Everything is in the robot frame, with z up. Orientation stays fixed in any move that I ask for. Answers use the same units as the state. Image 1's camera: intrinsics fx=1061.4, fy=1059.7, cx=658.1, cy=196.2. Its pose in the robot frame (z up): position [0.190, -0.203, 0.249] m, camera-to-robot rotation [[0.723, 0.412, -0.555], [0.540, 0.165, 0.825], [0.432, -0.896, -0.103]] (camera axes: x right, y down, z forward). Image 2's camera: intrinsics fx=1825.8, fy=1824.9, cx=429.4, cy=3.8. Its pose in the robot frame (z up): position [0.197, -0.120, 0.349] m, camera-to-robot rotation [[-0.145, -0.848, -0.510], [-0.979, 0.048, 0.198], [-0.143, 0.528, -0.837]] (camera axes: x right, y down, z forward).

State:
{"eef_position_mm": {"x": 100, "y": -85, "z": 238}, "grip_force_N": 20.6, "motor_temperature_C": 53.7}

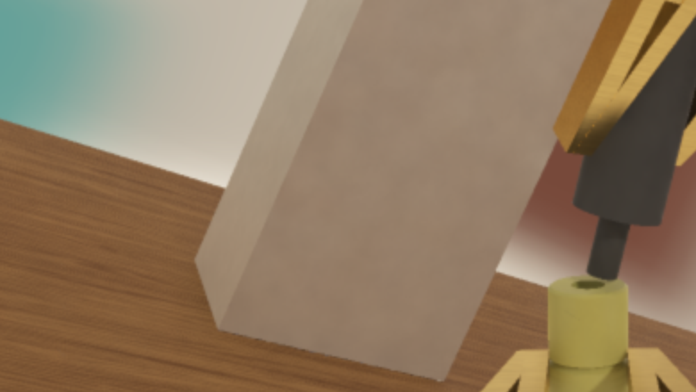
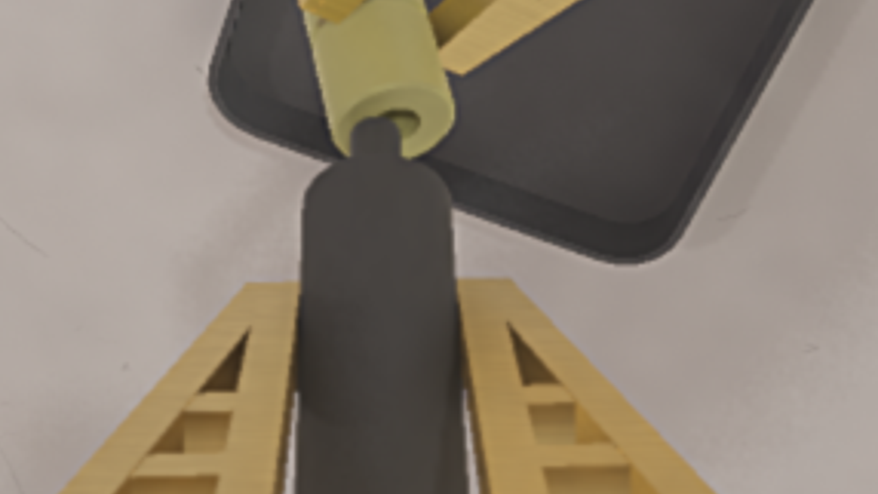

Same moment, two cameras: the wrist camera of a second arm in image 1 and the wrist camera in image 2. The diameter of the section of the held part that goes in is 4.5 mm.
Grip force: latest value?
20.6 N
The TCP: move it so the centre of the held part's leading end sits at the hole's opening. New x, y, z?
{"x": 100, "y": -86, "z": 236}
